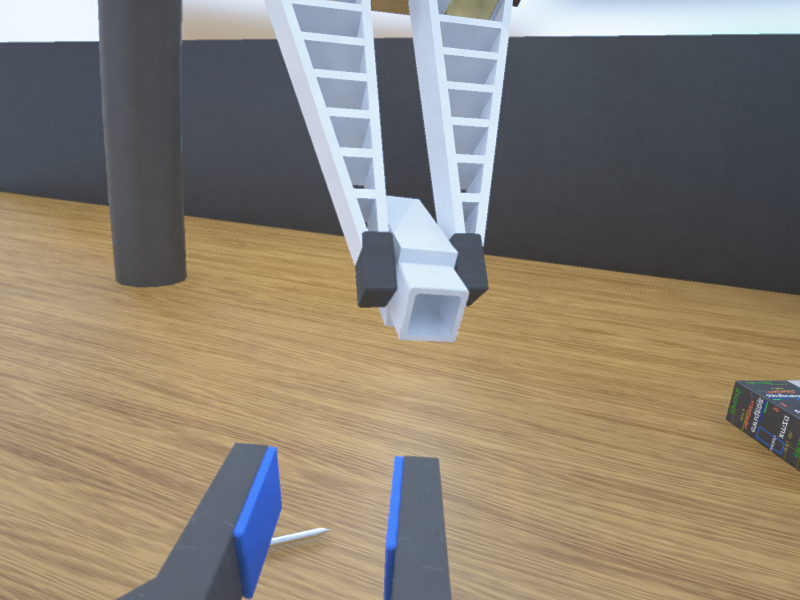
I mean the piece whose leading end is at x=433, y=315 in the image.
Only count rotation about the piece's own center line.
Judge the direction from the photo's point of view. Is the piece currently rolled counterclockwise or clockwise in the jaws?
Clockwise
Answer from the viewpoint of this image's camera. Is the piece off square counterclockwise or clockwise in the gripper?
Clockwise
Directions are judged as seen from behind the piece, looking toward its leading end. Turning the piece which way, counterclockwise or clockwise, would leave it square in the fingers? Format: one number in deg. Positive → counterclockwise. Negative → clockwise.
-5
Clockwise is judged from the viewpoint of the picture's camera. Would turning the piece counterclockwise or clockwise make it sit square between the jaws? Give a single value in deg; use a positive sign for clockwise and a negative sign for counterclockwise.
-5
